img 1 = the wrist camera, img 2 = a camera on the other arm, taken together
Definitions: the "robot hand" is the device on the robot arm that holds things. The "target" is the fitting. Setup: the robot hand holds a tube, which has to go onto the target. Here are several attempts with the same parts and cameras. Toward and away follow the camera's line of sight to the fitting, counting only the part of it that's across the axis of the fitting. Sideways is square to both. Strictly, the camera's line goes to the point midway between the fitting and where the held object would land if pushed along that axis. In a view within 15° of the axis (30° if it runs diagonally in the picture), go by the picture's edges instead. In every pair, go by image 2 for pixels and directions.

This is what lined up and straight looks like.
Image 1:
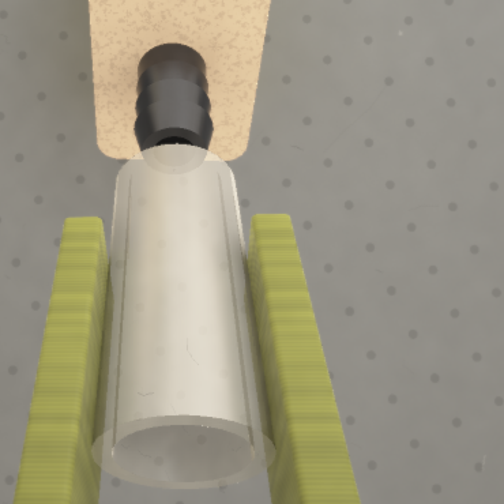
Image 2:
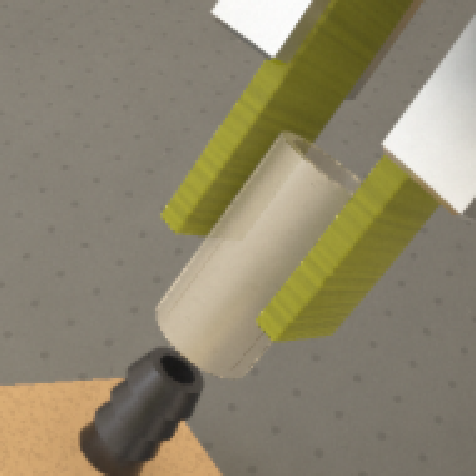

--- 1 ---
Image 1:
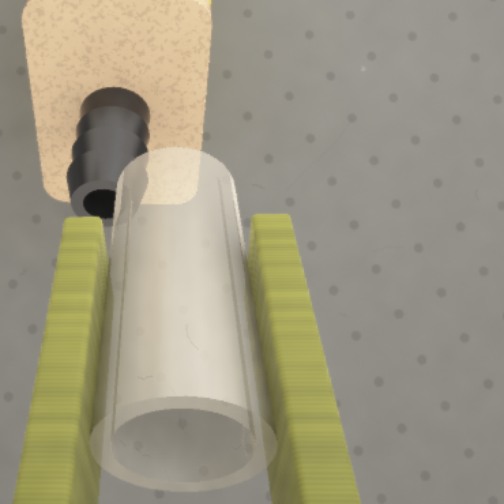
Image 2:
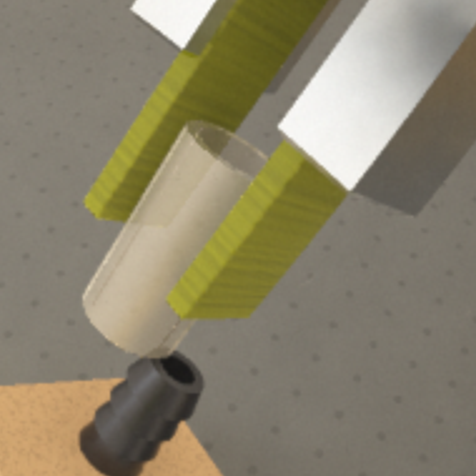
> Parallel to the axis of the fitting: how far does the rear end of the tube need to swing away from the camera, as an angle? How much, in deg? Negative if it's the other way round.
2.8
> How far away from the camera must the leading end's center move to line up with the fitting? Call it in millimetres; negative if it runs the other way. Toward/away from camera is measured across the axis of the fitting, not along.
-3.1
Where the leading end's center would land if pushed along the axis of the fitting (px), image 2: (128, 322)
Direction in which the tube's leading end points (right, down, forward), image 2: [-0.44, 0.72, 0.54]

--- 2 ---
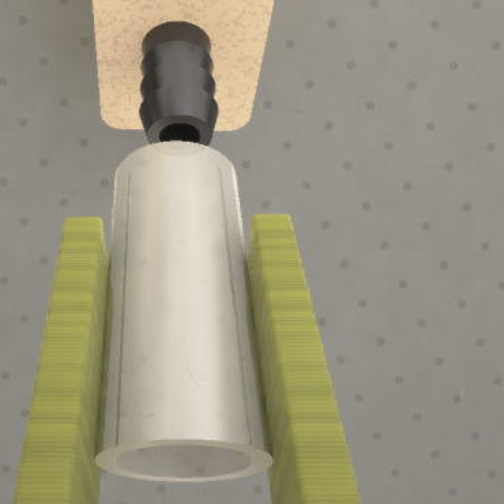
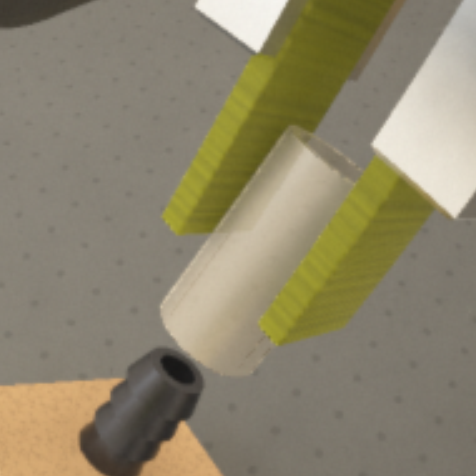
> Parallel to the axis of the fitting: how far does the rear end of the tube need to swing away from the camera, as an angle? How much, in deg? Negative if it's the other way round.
0.0
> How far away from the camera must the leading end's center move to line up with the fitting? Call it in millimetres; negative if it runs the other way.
1.7
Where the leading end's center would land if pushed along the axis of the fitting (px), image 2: (177, 374)
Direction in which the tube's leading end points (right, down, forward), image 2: [-0.48, 0.72, 0.51]

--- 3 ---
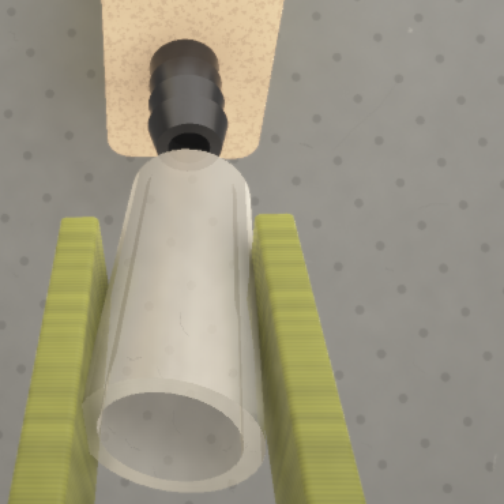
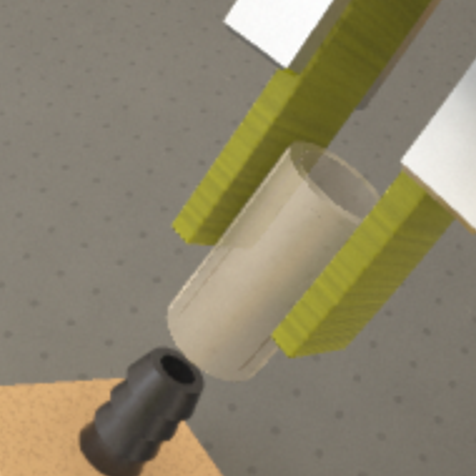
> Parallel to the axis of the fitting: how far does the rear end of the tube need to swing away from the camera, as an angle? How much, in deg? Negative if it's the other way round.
10.6
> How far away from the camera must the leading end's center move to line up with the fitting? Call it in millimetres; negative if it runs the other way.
-3.2
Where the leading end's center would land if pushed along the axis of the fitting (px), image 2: (188, 368)
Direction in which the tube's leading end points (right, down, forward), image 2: [-0.41, 0.63, 0.66]

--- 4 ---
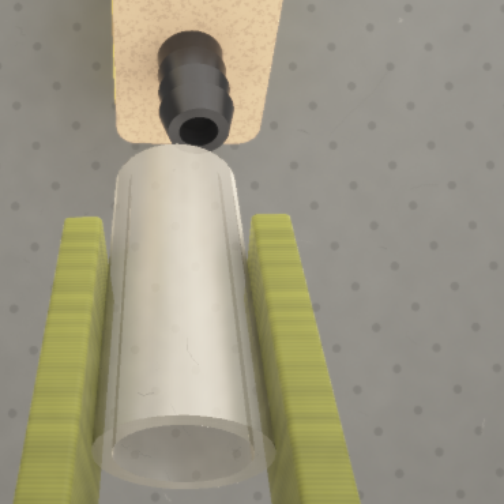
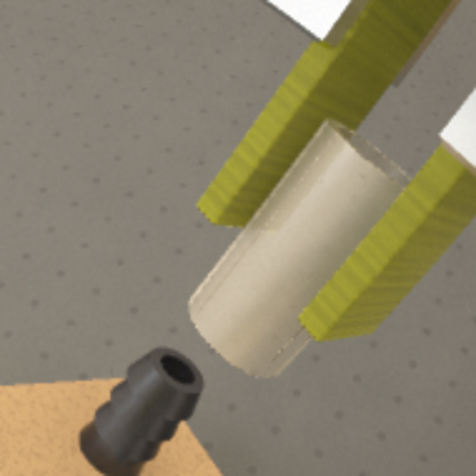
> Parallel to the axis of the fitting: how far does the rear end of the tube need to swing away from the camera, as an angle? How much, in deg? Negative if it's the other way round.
1.1
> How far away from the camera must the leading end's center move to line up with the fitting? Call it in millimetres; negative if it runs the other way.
3.6
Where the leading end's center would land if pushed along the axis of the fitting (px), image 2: (189, 391)
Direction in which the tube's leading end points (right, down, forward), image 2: [-0.48, 0.70, 0.52]

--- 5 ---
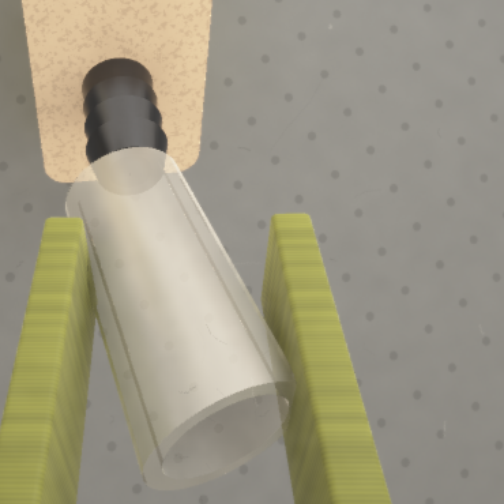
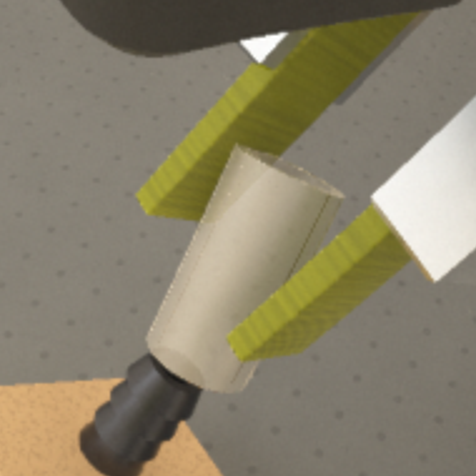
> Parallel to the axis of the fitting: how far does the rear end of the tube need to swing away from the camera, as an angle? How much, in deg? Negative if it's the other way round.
-4.5
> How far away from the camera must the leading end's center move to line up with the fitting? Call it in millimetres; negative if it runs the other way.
0.3
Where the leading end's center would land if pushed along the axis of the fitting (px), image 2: (184, 375)
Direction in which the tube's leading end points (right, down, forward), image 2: [-0.36, 0.84, 0.40]
